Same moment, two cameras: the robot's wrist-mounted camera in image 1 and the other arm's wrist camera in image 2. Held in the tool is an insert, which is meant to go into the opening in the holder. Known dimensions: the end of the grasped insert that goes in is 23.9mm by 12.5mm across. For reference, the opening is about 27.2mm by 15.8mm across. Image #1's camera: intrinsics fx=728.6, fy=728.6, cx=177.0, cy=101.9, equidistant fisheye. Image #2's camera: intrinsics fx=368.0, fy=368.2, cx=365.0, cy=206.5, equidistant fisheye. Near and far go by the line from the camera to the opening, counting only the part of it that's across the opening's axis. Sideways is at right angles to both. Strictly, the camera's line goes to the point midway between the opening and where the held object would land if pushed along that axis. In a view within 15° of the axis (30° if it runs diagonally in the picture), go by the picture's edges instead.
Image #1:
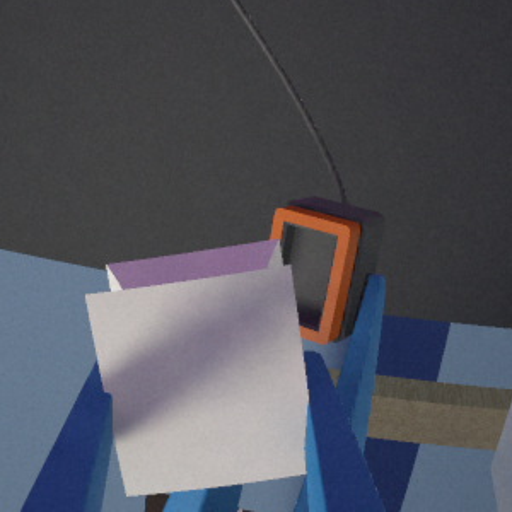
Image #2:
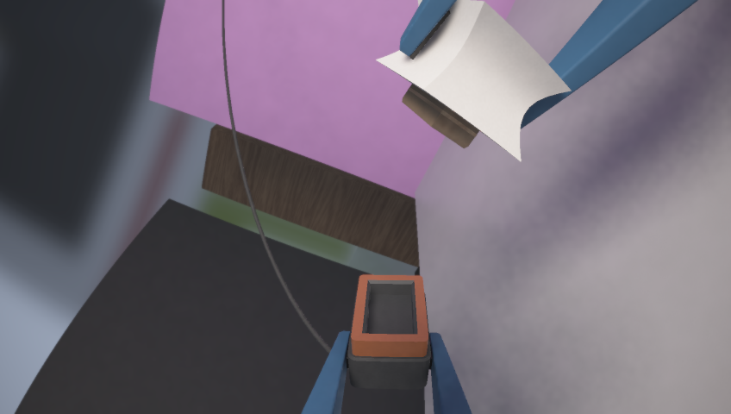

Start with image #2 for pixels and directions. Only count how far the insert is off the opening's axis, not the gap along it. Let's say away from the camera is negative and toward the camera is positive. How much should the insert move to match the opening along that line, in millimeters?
+2 mm

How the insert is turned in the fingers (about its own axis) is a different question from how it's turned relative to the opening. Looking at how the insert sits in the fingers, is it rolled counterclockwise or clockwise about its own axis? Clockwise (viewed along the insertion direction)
Counterclockwise

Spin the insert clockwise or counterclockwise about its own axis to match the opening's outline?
Clockwise

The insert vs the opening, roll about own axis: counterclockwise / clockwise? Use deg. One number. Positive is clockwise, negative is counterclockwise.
-19

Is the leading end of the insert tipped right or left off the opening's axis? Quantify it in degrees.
33 deg left

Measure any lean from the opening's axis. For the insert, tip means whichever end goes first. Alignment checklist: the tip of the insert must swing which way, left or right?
right

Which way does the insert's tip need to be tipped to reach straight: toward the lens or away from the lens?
Away from the lens, by 6°.

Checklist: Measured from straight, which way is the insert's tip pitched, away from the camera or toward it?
The tip is pitched 6° toward the camera.

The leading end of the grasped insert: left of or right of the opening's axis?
Right

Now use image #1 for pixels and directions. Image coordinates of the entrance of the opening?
[301, 276]

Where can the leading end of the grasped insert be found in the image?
[207, 335]

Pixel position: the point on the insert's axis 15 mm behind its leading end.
[206, 360]

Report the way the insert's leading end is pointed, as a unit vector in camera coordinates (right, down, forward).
[0.06, 0.00, 1.00]

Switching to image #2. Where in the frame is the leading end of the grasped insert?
[431, 123]

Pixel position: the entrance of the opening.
[390, 304]

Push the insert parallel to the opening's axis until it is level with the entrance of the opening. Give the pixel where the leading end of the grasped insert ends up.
[421, 303]

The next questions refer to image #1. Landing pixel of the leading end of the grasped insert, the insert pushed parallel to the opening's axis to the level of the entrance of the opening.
[335, 283]
